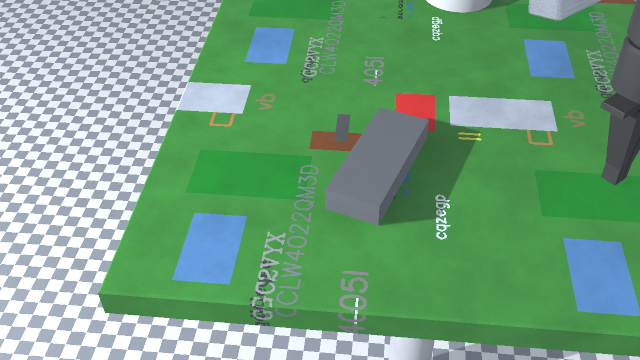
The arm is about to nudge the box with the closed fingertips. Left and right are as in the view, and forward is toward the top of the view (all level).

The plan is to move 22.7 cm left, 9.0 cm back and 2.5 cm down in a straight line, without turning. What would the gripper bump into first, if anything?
Nothing
